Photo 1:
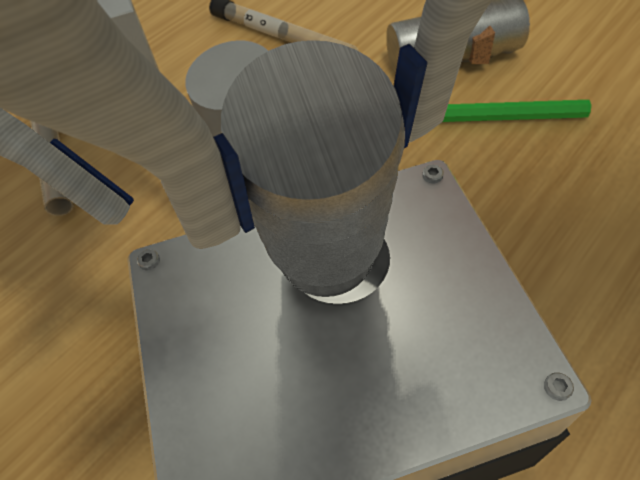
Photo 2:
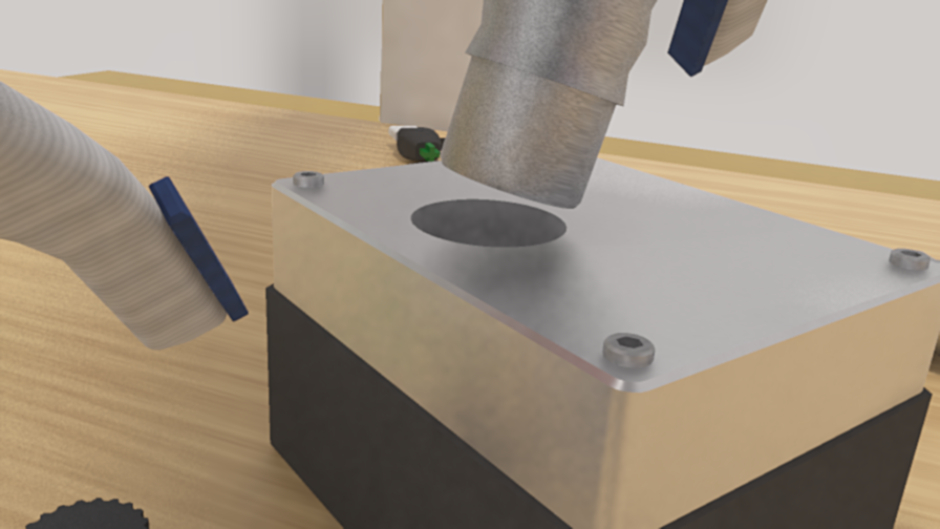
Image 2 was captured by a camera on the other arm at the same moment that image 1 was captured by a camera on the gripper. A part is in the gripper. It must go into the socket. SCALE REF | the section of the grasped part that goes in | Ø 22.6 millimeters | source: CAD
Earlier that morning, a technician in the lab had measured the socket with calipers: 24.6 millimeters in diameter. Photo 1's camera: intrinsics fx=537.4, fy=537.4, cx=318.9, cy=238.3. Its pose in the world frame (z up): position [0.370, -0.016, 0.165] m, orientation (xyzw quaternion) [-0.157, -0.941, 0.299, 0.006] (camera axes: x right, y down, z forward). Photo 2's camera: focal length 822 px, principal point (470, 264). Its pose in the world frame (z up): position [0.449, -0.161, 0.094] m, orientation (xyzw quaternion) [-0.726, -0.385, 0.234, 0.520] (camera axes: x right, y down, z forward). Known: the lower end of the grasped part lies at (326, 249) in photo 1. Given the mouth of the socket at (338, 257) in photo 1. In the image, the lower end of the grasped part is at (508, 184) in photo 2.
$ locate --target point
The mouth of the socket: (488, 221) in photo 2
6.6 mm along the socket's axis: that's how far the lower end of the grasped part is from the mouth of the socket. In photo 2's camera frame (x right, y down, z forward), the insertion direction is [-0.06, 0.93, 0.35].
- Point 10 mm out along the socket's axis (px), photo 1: (336, 234)
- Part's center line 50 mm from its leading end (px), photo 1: (313, 146)
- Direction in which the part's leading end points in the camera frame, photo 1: [0.05, 0.31, 0.95]
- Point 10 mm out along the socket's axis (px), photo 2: (493, 158)
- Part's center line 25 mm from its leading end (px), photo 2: (563, 22)
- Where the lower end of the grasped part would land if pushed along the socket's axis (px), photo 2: (505, 225)
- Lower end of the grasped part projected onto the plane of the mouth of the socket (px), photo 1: (328, 264)

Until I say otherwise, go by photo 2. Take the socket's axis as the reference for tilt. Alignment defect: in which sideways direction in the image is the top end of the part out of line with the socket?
Right

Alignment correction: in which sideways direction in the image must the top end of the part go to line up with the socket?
Left

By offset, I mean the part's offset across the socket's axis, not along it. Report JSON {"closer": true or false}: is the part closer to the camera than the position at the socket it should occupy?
{"closer": true}

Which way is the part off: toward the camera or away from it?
Toward the camera, 1.8 mm.

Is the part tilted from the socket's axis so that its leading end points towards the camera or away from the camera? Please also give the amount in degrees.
Towards, 8°

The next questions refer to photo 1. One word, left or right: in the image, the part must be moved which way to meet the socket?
right

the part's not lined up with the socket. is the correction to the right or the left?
to the right
